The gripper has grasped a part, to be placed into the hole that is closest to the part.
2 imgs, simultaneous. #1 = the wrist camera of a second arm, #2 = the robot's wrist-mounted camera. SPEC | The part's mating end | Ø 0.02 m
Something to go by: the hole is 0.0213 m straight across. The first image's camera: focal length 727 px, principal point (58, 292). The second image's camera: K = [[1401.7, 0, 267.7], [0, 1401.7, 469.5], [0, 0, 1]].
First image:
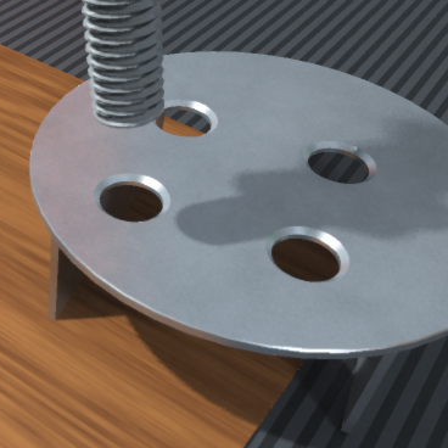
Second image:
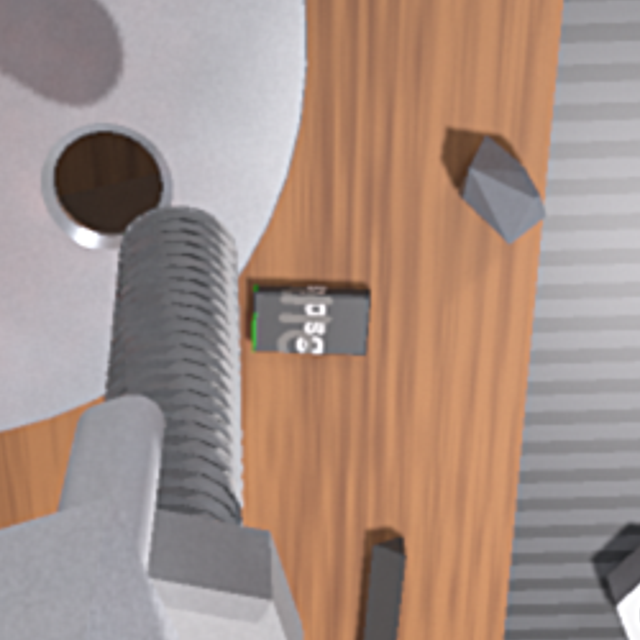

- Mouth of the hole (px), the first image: (132, 196)
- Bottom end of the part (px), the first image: (128, 112)
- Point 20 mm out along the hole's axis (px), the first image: (139, 146)
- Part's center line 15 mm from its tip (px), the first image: (124, 59)
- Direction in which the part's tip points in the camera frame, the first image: [0.12, 0.75, 0.65]
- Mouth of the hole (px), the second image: (107, 187)
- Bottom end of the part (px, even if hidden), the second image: (178, 254)
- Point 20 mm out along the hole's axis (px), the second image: (96, 228)
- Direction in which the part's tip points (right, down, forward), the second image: [-0.02, -0.68, 0.73]
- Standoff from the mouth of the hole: 41.8 mm
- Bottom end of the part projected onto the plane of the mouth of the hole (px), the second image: (190, 164)
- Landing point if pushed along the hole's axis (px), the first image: (114, 227)

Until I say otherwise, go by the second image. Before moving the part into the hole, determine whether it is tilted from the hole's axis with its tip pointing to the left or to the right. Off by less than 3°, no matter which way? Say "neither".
Left

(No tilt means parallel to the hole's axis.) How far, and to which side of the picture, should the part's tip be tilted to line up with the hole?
4° to the right

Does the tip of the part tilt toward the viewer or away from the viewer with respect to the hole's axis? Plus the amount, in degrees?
10° toward

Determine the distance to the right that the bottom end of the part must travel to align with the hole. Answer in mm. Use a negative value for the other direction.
-14.6

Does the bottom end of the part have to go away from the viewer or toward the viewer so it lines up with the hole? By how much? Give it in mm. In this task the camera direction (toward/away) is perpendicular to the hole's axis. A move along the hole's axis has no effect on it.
8.2 mm away

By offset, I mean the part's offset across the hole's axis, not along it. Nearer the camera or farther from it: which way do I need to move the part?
Farther from it.
